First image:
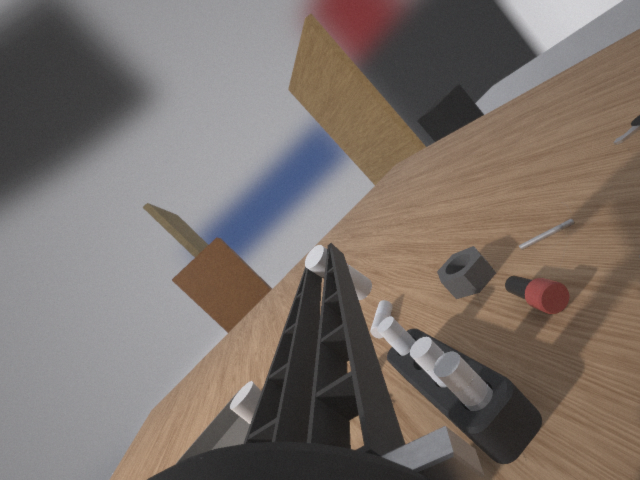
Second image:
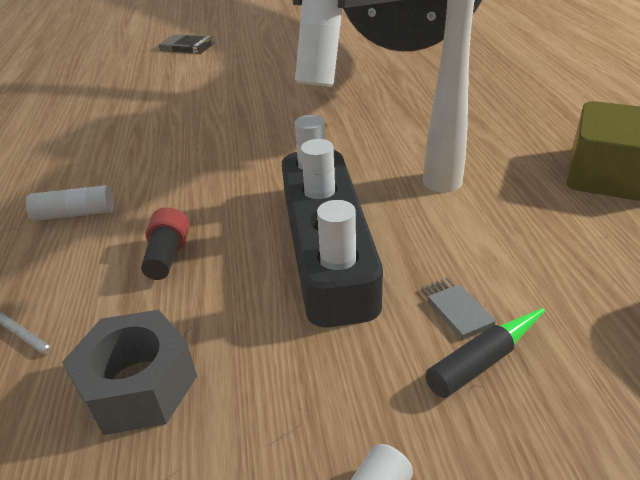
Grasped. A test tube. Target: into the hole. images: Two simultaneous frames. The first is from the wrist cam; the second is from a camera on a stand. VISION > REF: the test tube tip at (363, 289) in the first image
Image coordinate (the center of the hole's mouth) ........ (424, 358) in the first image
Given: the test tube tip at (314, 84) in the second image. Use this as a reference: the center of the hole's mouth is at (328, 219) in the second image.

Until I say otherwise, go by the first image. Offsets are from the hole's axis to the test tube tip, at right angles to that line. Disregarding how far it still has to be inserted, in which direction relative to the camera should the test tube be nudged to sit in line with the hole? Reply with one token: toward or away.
away

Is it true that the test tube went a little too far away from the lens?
No

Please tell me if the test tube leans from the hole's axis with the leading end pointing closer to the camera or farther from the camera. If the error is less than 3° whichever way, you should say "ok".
farther

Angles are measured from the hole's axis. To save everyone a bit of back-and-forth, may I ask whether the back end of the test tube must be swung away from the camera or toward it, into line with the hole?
Away
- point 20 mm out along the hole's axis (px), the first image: (403, 337)
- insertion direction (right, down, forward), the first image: [0.69, 0.71, 0.13]
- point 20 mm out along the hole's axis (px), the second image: (326, 182)
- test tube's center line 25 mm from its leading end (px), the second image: (321, 14)
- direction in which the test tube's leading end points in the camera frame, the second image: [-0.11, 0.95, 0.30]
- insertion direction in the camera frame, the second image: [0.05, 0.78, 0.63]
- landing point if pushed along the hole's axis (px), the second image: (321, 215)
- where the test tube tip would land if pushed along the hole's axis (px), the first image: (429, 357)
